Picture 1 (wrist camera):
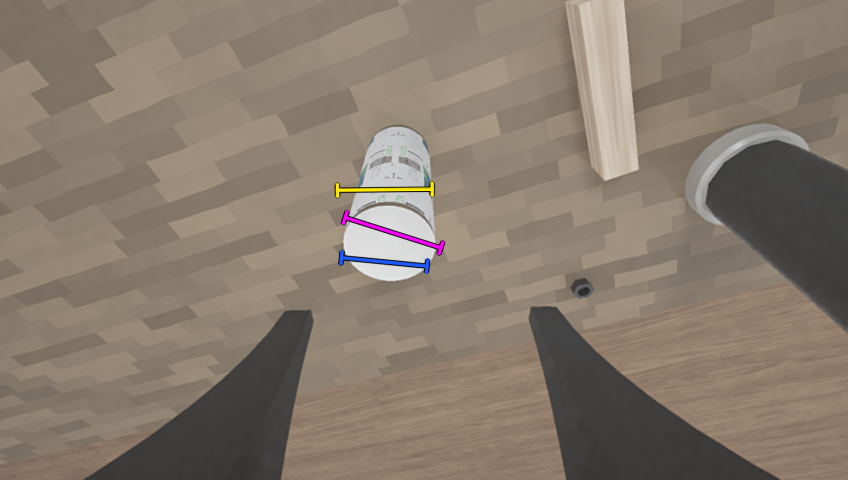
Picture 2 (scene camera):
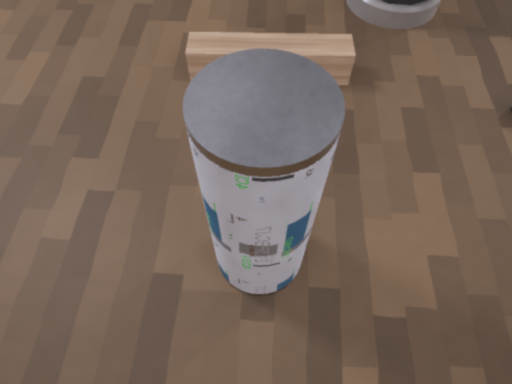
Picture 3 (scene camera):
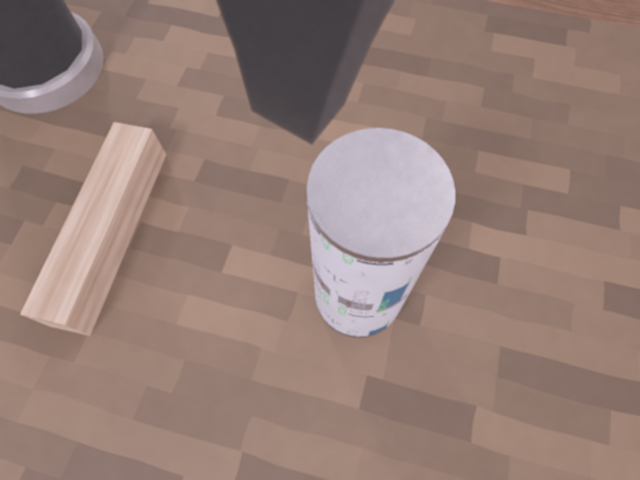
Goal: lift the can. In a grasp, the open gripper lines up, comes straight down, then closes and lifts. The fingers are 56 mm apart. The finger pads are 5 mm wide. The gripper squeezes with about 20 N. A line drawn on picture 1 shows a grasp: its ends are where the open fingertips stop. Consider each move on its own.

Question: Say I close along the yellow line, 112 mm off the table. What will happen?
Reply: It slips out as the fingers close.

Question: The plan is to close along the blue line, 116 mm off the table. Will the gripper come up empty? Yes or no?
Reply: Yes

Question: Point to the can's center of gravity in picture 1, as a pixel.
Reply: [394, 191]
